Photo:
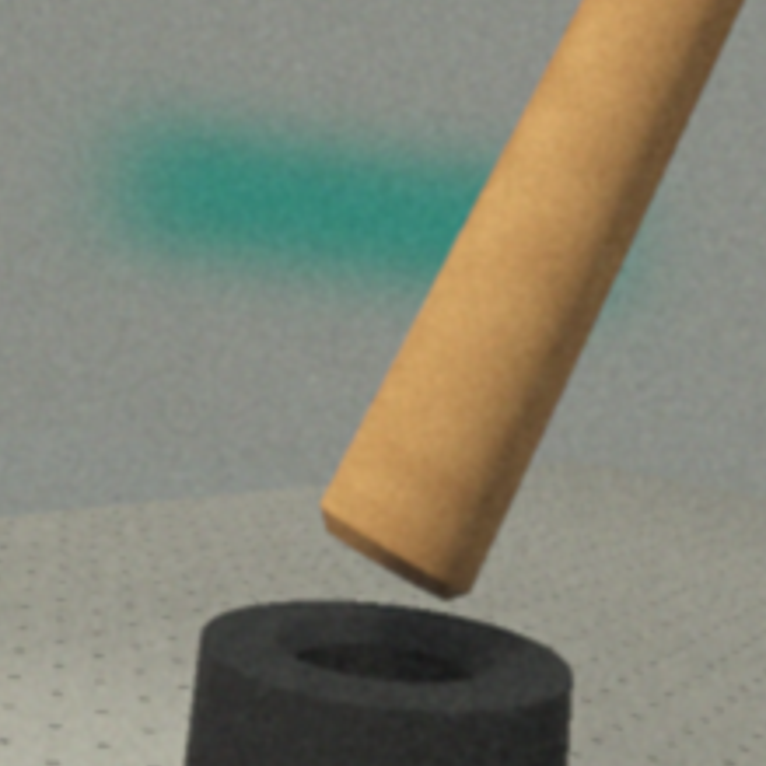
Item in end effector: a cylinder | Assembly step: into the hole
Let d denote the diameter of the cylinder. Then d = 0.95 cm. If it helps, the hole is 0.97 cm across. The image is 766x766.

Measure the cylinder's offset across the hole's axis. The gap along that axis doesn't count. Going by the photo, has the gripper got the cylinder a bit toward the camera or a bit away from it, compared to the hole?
A bit away from the camera, 1.6 mm.

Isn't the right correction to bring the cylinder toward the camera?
Yes

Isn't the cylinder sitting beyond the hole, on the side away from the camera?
Yes

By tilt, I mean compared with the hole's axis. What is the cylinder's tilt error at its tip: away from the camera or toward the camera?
The tip is off by 8° toward the camera.

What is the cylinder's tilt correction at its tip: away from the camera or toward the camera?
The tip needs 8° away from the camera.

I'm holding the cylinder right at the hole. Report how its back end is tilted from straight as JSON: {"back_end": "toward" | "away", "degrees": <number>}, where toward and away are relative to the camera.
{"back_end": "away", "degrees": 8}

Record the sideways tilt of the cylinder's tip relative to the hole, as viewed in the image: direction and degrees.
Left, 23°

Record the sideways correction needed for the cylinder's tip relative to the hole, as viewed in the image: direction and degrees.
Right, 23°

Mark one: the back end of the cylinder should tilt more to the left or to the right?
left
